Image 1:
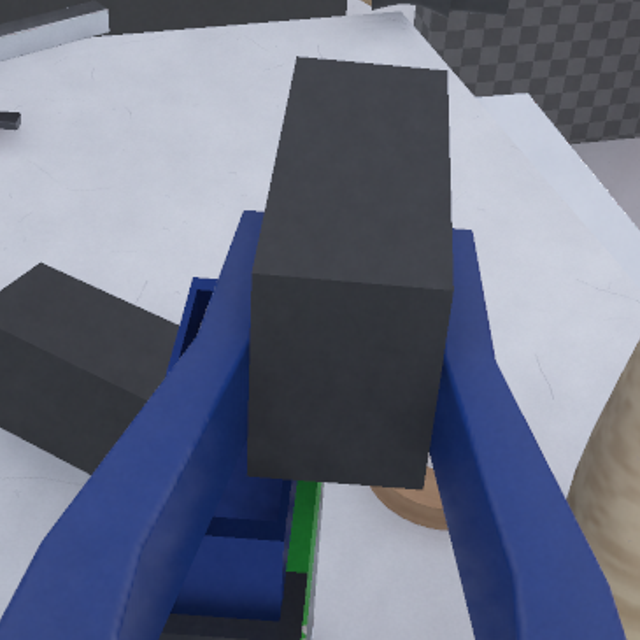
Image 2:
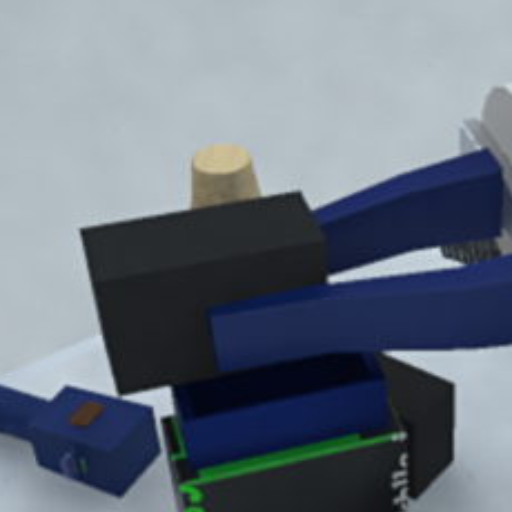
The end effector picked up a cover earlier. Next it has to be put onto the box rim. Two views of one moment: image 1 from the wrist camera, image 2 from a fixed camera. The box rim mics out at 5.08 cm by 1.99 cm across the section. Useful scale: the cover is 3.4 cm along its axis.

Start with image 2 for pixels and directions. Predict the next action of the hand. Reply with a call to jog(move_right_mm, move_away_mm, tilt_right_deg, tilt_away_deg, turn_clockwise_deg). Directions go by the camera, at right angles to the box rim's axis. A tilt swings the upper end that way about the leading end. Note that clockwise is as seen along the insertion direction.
jog(13.7, -13.7, 0, 0, 0)
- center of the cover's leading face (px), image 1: [347, 347]
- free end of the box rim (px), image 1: [232, 392]
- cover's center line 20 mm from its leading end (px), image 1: [356, 241]
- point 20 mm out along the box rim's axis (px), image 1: [234, 282]
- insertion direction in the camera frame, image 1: [-0.10, 0.82, 0.57]
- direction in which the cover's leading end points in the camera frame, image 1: [-0.10, 0.82, 0.57]
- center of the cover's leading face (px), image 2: [218, 347]
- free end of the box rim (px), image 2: [277, 375]
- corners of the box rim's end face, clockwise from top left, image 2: [167, 372], [363, 332], [386, 378], [183, 422]
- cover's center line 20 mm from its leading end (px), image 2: [209, 282]
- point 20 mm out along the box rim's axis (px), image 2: [270, 310]
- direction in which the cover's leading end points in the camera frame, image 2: [-0.02, 0.74, 0.67]
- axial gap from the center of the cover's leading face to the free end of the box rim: 0.1 mm
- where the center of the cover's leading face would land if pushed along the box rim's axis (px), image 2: [218, 347]
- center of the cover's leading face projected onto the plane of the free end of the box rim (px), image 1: [347, 348]
